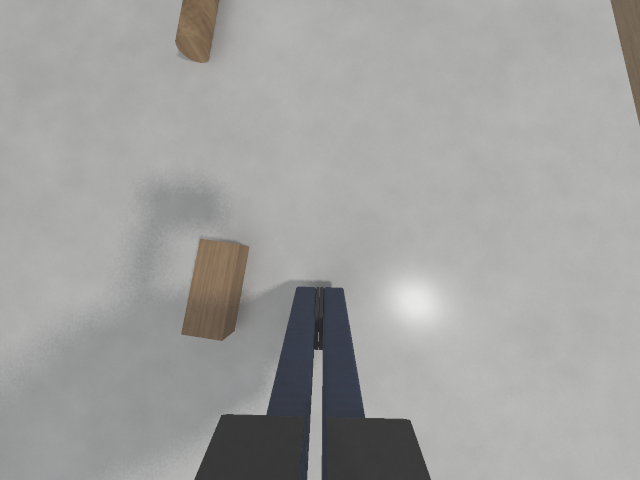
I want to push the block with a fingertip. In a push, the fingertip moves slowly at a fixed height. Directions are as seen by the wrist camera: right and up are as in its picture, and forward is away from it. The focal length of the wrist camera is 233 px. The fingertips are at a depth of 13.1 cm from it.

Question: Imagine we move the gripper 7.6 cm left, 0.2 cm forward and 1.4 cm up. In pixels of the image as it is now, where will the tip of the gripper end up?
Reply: (187, 275)

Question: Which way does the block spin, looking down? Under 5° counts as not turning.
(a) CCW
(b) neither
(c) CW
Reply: a

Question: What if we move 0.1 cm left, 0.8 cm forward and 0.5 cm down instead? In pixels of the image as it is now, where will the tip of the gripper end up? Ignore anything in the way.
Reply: (318, 306)

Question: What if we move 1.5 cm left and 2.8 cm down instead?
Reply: (292, 351)

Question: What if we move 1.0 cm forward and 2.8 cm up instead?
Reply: (319, 250)
